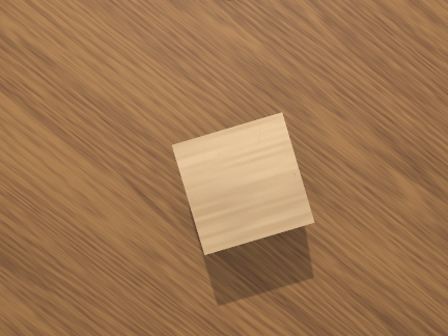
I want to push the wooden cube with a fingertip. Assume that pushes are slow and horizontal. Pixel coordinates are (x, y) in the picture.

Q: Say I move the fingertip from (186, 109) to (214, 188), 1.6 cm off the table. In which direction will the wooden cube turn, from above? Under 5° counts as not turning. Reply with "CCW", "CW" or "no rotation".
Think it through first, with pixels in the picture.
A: In the picture, it goes mostly down.
The center of mass is at (244, 181).
The push's line passes left of the center of mass.
Pushing down, left of the center of mass, turns it counterclockwise.
Answer: CCW
